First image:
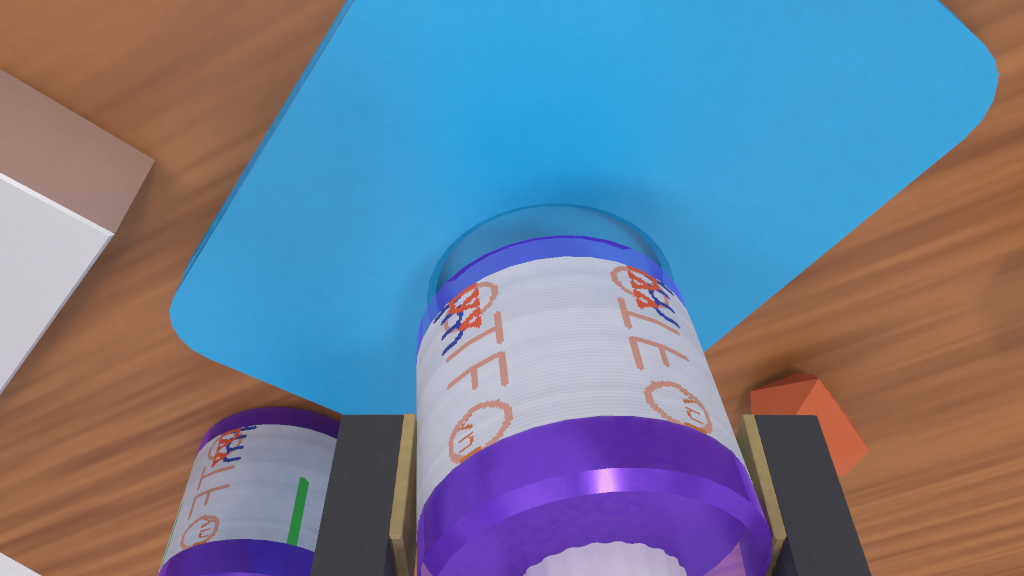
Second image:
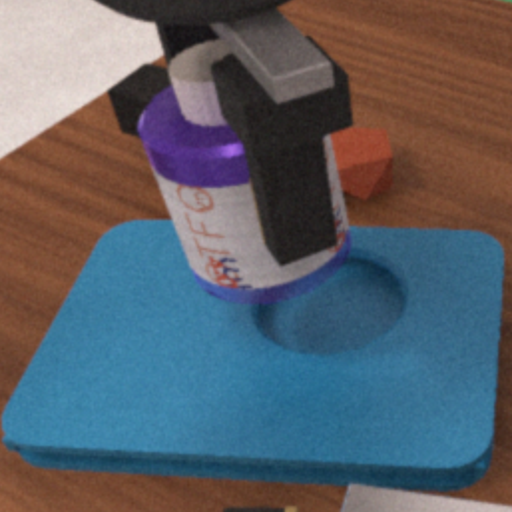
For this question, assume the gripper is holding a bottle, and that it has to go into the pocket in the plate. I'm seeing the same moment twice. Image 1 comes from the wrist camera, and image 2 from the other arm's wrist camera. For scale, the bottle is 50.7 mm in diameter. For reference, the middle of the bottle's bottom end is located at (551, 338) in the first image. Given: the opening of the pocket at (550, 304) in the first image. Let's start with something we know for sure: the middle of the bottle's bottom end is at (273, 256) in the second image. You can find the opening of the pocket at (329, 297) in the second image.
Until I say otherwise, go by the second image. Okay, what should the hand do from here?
Tilt the bottle's rear end 3° to the right and 3° nearer to the camera, pivoting on its leading end. Move the bottle 15 mm to the right and 6 mm further from the camera. Then push it straight in.
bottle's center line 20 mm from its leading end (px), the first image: (566, 418)
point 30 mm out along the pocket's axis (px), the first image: (558, 405)
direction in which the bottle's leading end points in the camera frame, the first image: [-0.09, -0.64, 0.77]
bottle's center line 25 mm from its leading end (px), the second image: (254, 188)
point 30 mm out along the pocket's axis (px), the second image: (317, 229)
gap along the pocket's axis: 28 mm
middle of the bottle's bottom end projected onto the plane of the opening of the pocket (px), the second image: (288, 318)
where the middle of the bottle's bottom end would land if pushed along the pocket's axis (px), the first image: (544, 246)
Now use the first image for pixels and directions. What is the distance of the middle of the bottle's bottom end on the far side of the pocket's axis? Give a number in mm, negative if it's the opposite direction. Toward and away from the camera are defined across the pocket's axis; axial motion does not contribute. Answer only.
-17
